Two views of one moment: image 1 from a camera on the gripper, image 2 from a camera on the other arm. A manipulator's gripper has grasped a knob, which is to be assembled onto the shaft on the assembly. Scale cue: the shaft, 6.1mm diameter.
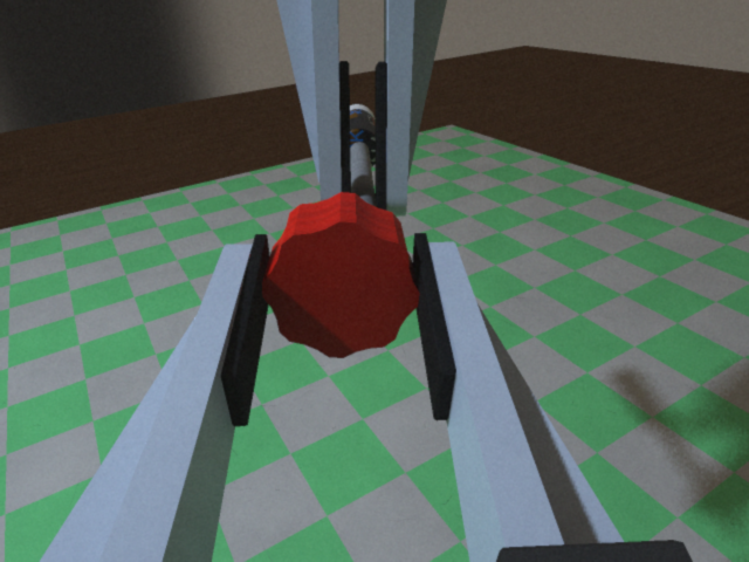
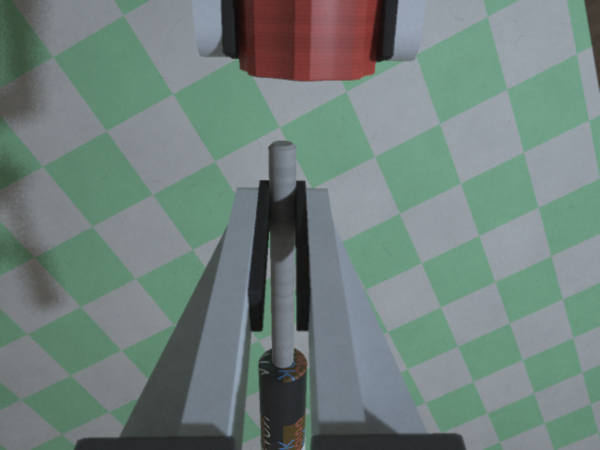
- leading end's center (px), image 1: [342, 257]
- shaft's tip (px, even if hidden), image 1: [365, 226]
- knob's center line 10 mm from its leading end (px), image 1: [341, 282]
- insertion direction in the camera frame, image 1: [-0.06, -0.48, 0.87]
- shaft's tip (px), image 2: [282, 143]
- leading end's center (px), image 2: [307, 71]
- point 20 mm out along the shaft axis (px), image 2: [282, 42]
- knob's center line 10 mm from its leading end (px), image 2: [308, 16]
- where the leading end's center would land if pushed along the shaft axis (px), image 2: [305, 143]
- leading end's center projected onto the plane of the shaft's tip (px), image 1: [342, 228]
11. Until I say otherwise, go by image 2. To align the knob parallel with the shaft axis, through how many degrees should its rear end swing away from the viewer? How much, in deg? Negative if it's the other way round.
0
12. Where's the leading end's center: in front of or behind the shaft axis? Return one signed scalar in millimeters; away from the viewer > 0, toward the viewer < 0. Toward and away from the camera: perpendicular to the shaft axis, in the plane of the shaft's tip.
0.4
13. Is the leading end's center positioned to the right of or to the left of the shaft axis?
right
